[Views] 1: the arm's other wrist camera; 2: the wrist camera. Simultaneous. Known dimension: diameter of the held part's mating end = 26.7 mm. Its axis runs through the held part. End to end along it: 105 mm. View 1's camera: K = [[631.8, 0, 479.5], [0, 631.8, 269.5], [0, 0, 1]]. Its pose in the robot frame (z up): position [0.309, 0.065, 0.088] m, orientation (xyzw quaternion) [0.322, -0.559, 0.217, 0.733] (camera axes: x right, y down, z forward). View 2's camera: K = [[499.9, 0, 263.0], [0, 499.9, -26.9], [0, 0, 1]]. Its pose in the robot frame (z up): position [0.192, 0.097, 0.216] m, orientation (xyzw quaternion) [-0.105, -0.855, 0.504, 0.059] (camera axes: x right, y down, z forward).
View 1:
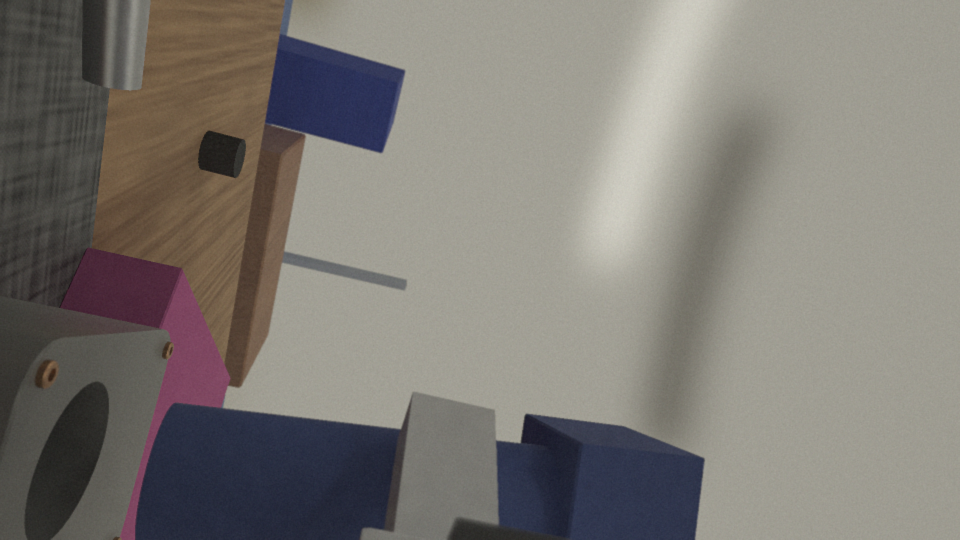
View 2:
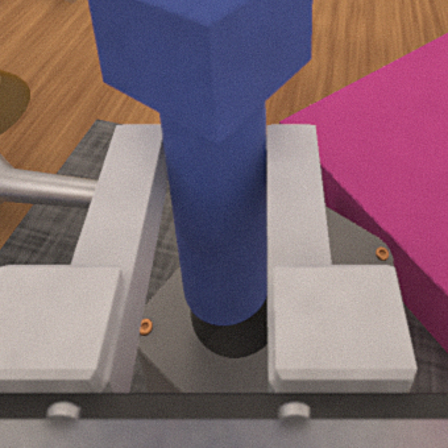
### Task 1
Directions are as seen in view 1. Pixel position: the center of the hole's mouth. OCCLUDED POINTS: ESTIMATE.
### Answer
(71, 460)

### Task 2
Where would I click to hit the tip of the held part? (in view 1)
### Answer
(159, 472)

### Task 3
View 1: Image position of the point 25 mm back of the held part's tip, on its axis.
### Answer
(293, 485)

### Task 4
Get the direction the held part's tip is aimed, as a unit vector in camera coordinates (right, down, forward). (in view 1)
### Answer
[-0.96, -0.17, -0.23]

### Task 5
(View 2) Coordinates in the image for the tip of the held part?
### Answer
(226, 279)

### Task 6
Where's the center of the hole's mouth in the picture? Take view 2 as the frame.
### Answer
(237, 304)

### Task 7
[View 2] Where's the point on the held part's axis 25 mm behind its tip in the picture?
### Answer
(222, 222)

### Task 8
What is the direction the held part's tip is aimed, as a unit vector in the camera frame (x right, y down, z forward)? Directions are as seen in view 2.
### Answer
[0.02, 0.91, 0.41]

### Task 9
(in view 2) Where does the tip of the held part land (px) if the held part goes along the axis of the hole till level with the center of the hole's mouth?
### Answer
(228, 309)

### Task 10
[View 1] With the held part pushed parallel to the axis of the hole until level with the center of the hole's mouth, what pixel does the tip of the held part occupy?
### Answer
(66, 457)

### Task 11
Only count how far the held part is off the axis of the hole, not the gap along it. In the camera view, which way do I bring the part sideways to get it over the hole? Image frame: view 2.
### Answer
To the right

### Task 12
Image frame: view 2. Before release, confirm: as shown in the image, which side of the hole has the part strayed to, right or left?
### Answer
Left

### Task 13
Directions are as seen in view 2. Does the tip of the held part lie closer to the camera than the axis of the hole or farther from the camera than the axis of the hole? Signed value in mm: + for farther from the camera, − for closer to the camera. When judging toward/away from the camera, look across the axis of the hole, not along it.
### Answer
-1.1

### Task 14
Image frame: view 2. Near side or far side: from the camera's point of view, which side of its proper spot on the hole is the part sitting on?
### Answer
Near side

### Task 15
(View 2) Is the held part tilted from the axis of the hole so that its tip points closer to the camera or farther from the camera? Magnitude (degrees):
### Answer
5 degrees closer
